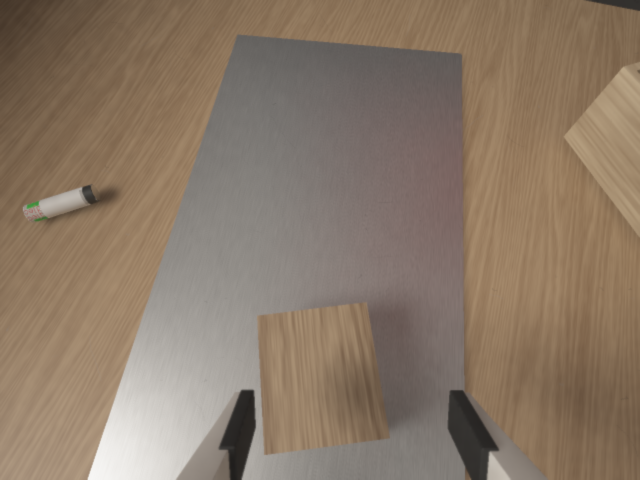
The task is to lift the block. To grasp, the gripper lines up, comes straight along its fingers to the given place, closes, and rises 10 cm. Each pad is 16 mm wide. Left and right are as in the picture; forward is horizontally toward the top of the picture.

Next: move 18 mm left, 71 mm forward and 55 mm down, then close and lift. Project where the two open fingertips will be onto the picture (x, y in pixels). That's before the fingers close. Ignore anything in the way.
(250, 287) and (379, 287)

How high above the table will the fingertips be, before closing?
26 mm

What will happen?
It slips out as the fingers close.

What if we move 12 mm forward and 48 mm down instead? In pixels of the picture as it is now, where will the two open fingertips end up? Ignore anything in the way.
(271, 386) and (420, 387)

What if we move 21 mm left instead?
(207, 408) and (399, 409)

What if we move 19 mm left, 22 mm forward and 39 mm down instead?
(236, 366) and (387, 366)

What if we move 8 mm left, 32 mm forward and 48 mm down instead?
(260, 348) and (402, 348)
